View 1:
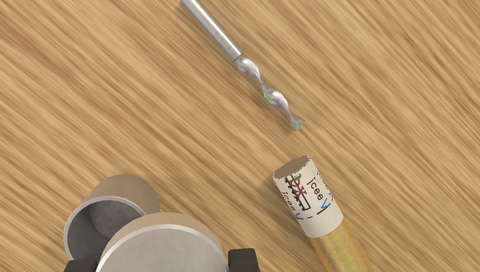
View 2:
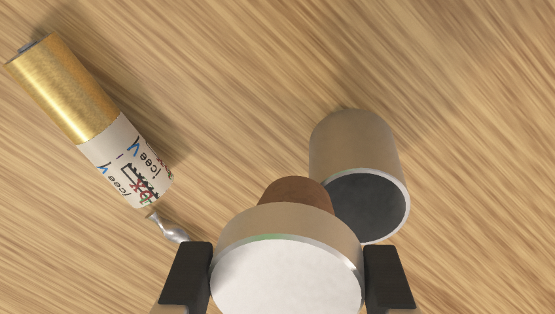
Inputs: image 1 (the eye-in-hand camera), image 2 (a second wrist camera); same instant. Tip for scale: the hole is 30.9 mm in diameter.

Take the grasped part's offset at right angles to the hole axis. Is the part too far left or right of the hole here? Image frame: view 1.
right
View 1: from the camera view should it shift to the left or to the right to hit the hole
to the left
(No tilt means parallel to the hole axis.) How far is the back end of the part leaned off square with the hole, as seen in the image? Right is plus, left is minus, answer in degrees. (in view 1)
3°
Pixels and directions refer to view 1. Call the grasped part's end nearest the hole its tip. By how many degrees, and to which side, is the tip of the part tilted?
3° to the left
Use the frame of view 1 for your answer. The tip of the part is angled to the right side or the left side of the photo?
It is angled to the left side.
